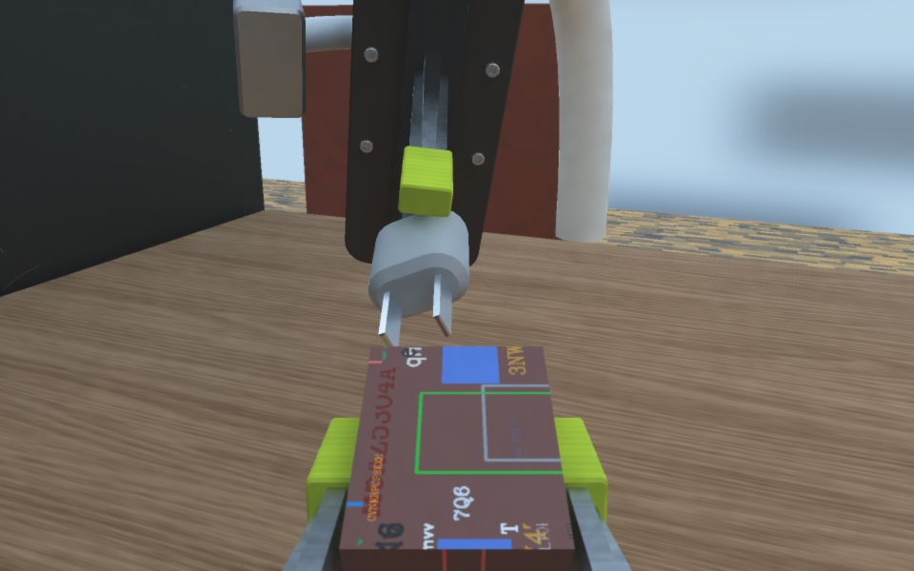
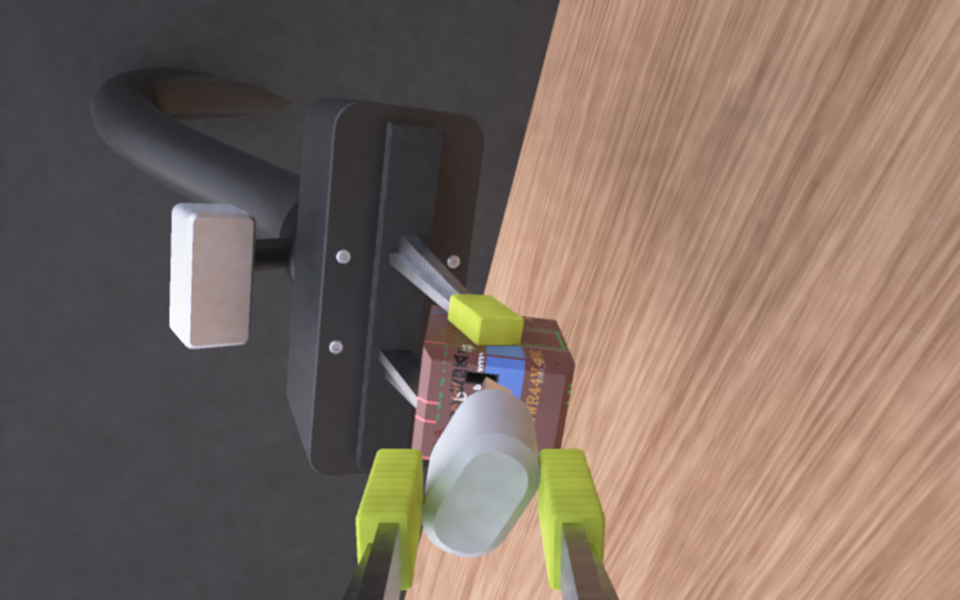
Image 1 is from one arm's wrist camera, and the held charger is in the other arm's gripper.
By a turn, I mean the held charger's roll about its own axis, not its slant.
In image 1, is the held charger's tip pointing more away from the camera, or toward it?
Toward
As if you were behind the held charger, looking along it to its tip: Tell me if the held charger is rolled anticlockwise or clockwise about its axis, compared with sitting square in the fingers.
Clockwise
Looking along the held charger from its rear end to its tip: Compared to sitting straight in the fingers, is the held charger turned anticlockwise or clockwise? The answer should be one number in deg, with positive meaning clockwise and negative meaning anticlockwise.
30.3
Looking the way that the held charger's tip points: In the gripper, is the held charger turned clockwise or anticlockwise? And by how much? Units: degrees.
30.3° clockwise
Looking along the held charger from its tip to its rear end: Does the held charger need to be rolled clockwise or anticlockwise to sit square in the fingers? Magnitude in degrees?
30.3° clockwise
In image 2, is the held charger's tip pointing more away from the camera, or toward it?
Away
